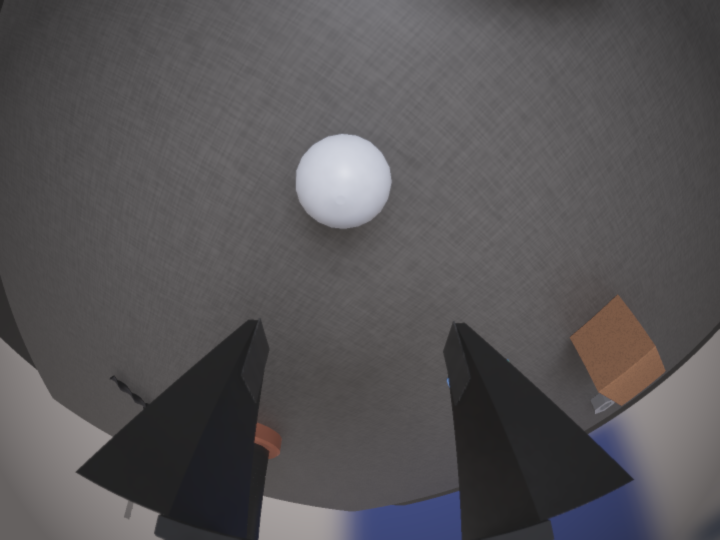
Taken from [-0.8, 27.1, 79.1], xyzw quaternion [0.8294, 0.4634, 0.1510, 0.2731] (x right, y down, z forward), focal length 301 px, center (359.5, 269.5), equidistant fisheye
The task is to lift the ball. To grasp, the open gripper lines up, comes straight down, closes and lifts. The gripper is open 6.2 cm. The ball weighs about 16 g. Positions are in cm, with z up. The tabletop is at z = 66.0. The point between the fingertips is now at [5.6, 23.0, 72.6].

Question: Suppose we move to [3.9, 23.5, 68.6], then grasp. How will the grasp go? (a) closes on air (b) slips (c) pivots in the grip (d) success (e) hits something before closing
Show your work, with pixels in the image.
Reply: Open fingertips: [268, 231] and [421, 233]
Their height above the table: 2.6 cm
Way in: clear.
The fingers overlap it by 0.7 cm from their tips.
They meet a corner or a slope.
That's too steep for friction to hold.
Answer: b
